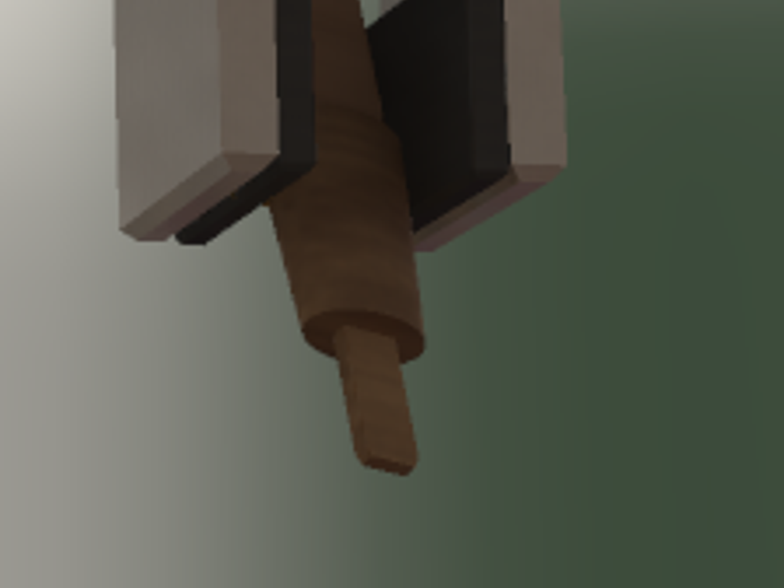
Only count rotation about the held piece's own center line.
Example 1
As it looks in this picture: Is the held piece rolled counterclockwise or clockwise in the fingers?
Clockwise
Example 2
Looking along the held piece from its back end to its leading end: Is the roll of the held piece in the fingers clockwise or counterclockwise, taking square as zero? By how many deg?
Counterclockwise, 15°
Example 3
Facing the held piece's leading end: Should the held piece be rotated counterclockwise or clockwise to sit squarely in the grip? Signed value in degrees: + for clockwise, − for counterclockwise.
-15
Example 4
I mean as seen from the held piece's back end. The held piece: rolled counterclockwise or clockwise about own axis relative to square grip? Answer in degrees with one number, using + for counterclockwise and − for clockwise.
15
